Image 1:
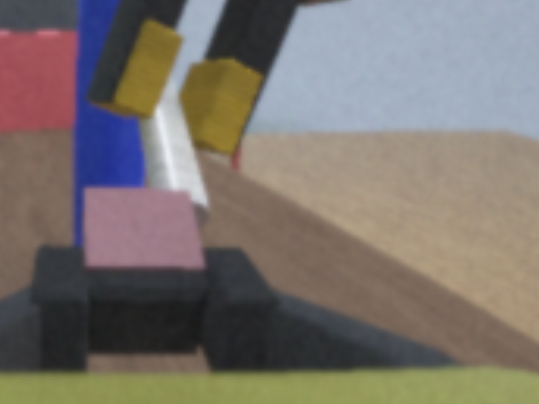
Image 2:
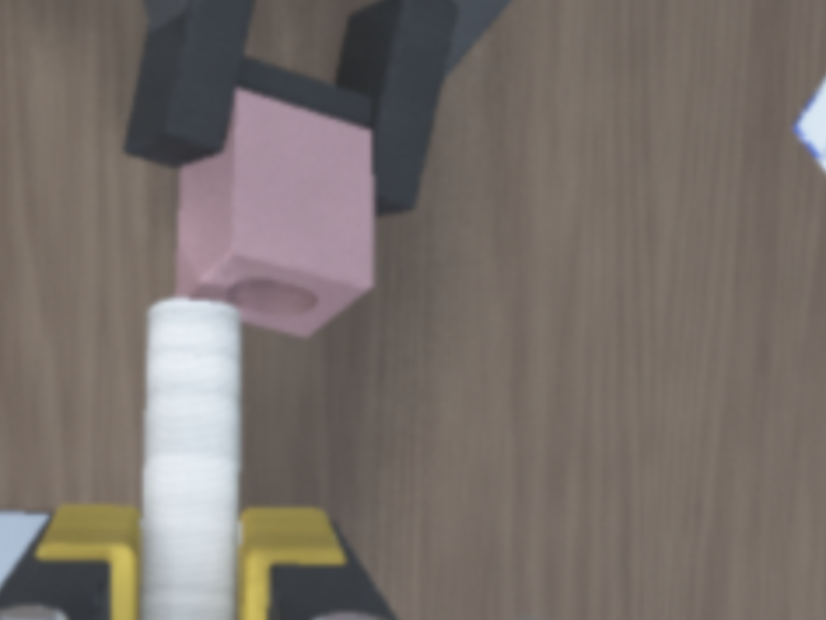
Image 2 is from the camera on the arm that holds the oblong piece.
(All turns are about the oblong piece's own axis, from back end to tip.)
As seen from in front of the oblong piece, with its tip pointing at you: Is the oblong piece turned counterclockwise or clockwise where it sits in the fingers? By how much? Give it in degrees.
Counterclockwise, 9°

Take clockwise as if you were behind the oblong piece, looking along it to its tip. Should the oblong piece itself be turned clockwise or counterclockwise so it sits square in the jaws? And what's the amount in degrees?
Counterclockwise, 9°

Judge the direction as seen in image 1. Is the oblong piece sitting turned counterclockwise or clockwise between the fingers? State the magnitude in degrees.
Counterclockwise, 9°
